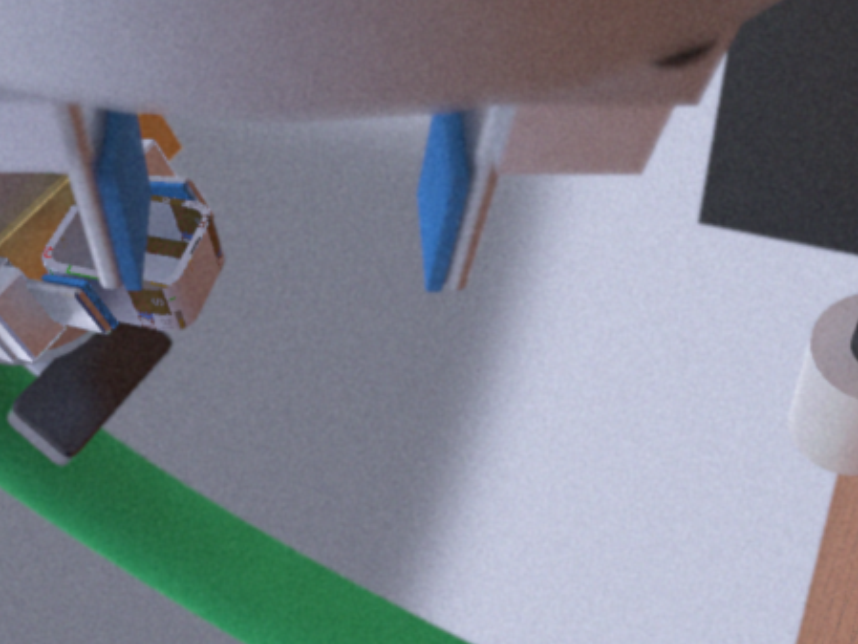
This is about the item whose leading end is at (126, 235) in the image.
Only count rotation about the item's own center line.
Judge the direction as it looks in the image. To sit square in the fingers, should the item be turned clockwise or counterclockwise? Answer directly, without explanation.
Clockwise
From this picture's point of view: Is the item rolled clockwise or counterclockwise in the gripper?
Counterclockwise
